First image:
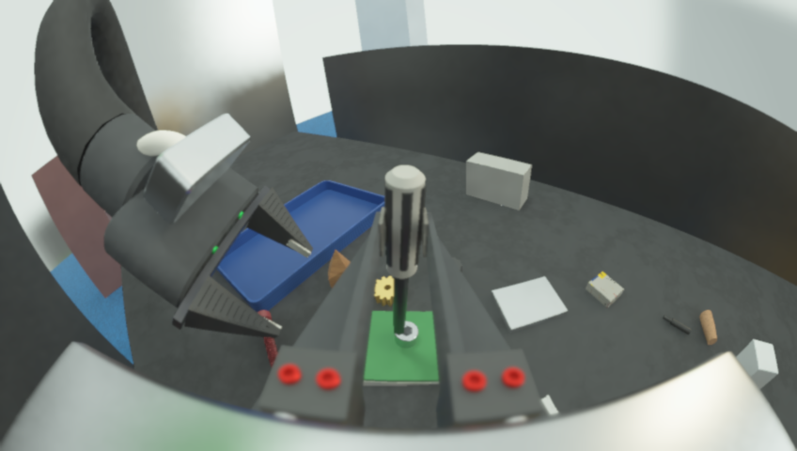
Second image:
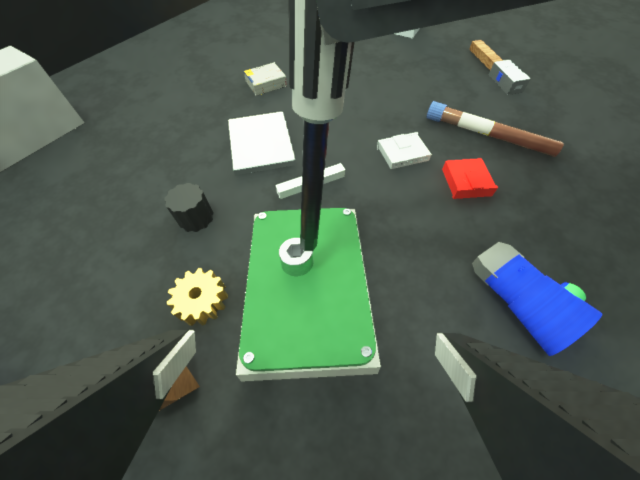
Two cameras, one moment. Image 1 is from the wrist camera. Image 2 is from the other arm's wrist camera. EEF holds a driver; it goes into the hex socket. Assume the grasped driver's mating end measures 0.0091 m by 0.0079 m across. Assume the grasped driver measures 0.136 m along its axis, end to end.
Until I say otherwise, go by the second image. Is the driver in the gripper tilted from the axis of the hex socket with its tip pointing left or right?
left
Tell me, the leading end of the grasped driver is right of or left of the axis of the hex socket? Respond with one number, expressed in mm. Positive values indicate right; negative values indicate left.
7.2
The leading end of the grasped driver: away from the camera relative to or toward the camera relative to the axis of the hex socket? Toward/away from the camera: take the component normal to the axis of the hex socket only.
toward
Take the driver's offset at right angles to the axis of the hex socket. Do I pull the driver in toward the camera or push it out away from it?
Push it out away from the camera, 6.4 mm.
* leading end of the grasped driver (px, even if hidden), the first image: (398, 330)
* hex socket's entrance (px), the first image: (406, 330)
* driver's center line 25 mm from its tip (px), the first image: (399, 313)
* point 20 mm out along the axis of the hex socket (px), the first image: (406, 316)
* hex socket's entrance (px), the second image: (295, 250)
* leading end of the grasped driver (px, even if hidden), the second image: (308, 246)
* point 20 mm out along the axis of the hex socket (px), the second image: (292, 227)
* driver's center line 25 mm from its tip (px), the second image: (310, 212)
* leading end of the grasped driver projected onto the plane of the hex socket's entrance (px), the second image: (309, 258)
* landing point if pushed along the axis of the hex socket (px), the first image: (398, 338)
